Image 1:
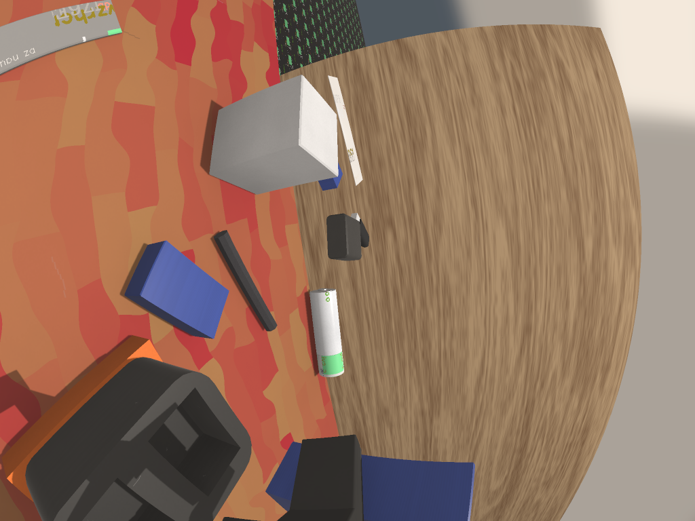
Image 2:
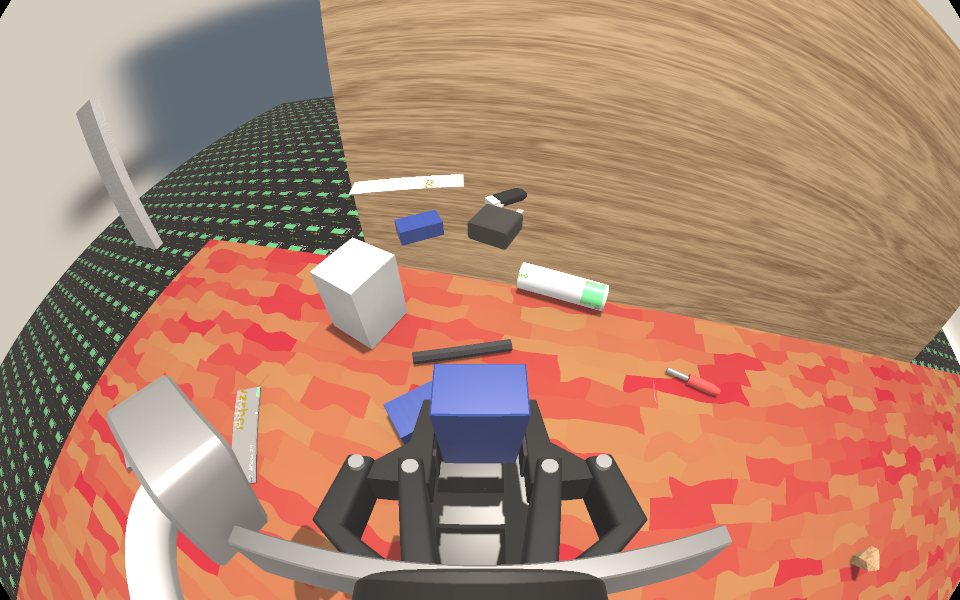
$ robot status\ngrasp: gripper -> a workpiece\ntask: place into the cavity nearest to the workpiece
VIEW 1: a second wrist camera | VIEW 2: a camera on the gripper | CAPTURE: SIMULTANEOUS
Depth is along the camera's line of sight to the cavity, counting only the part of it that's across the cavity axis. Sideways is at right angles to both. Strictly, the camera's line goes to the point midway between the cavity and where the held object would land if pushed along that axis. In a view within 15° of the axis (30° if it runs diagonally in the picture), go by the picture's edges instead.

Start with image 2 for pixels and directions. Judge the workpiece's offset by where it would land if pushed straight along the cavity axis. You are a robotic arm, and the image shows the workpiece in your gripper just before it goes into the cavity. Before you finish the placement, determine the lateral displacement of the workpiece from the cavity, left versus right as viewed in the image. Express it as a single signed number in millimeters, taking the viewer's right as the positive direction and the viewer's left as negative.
+4.4 mm
